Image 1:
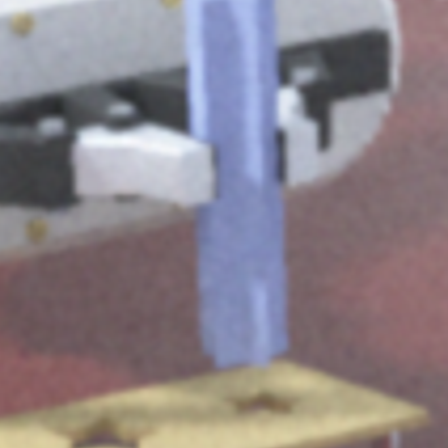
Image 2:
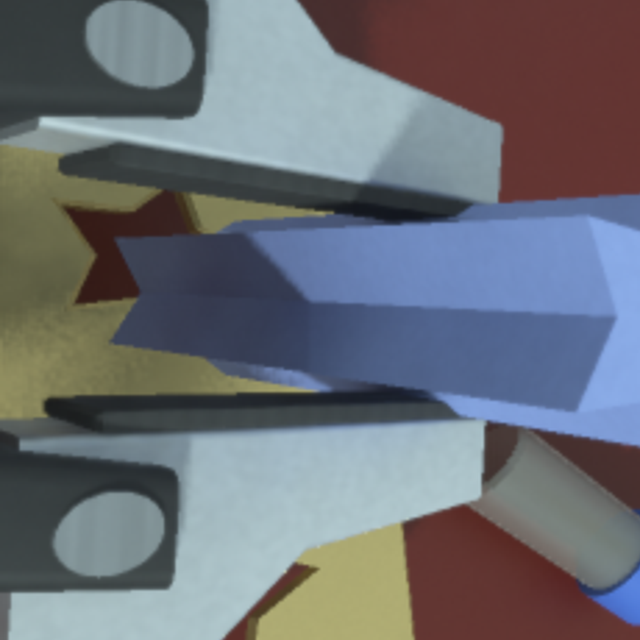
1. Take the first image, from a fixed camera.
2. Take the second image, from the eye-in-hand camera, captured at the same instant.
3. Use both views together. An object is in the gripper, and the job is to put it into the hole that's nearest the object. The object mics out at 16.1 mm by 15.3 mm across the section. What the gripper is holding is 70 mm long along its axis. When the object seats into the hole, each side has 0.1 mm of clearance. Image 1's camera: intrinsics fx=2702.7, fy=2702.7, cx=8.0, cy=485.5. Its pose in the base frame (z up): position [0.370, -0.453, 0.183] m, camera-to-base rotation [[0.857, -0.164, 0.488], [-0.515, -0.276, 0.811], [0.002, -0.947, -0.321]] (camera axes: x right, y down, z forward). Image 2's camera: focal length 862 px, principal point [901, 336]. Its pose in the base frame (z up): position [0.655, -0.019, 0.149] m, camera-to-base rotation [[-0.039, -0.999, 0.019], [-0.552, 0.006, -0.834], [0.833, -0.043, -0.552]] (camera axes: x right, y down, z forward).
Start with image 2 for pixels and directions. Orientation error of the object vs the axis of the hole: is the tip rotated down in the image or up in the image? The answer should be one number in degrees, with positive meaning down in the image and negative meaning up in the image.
-5

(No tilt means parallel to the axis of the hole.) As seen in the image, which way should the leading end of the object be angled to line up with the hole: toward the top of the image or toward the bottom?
bottom

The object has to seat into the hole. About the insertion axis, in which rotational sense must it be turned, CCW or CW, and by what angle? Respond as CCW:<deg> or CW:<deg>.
CCW:7

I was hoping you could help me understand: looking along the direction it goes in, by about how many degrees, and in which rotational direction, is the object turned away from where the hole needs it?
7° clockwise
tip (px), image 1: [244, 355]
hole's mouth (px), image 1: [262, 402]
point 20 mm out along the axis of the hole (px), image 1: [266, 301]
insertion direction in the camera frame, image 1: [0.00, 0.95, 0.32]
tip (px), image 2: [200, 296]
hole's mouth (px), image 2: [156, 254]
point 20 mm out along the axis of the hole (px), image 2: [231, 234]
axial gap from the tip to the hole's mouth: 10.1 mm
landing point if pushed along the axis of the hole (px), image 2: [164, 302]
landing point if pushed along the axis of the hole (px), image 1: [242, 406]
